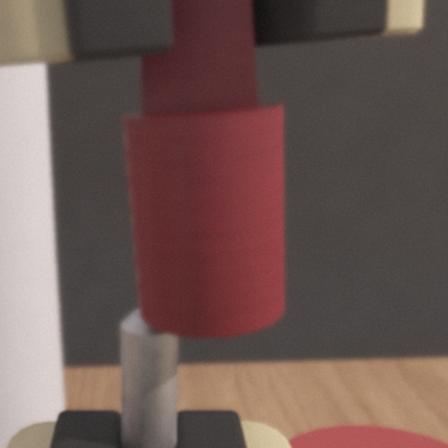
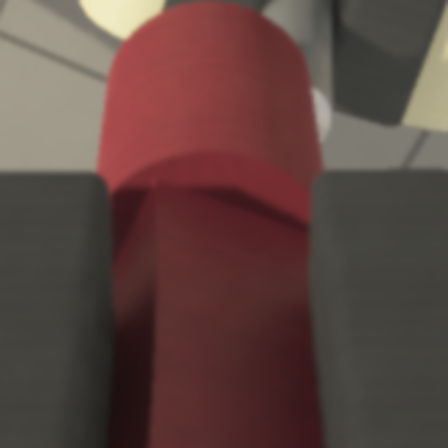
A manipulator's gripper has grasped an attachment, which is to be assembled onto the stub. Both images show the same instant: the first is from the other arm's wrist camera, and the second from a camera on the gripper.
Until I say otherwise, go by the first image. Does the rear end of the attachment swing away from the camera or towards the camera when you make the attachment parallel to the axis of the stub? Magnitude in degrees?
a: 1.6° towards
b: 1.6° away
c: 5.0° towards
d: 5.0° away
b
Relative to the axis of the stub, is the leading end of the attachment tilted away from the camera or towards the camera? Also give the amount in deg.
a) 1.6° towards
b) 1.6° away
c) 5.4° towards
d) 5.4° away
b
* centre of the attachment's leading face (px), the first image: [211, 310]
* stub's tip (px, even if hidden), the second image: [288, 126]
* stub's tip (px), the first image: [150, 313]
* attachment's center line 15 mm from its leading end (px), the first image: [203, 150]
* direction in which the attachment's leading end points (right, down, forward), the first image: [0.08, 0.94, 0.33]
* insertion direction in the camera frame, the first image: [-0.01, 0.95, 0.31]
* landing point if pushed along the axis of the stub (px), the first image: [211, 317]
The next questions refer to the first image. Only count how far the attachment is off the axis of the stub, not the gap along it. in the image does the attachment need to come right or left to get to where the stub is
left
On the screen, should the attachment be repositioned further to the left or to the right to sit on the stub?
It should be repositioned further to the left.
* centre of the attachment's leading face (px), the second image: [209, 92]
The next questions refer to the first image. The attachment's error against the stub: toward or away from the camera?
Toward
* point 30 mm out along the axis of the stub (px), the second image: [267, 446]
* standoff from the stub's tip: 0.7 mm
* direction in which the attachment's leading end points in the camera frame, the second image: [0.01, -0.37, 0.93]
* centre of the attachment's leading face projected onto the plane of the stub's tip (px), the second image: [209, 86]
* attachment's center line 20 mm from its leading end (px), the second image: [210, 276]
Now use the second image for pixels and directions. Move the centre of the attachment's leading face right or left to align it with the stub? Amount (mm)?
5.5 mm right
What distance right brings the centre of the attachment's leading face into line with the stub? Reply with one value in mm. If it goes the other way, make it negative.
5.5
